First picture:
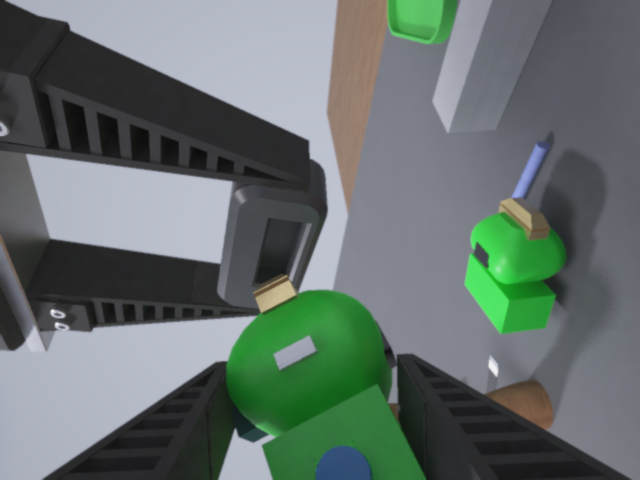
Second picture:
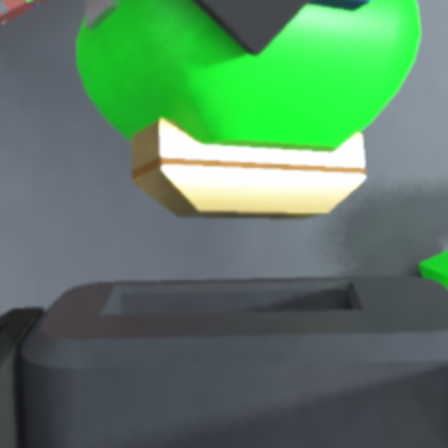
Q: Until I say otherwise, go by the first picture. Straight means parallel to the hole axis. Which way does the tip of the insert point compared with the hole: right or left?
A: Left

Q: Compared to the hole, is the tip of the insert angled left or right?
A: Left.

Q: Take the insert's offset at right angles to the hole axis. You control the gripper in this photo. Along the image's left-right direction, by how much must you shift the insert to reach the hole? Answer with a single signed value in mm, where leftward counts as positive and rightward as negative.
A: +1.1 mm

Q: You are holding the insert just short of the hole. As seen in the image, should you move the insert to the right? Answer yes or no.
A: No

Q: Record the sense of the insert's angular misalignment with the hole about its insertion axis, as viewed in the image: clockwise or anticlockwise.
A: anticlockwise

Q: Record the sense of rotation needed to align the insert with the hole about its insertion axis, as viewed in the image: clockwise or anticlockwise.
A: clockwise

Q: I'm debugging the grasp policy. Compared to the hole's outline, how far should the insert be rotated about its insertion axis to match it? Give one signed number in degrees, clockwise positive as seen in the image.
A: 30°

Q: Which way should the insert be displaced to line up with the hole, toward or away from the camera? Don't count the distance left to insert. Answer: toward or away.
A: toward

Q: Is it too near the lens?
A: No

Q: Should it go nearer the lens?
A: Yes

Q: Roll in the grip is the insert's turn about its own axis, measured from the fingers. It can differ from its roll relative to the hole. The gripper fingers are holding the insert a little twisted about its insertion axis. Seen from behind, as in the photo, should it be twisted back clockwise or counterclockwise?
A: Clockwise
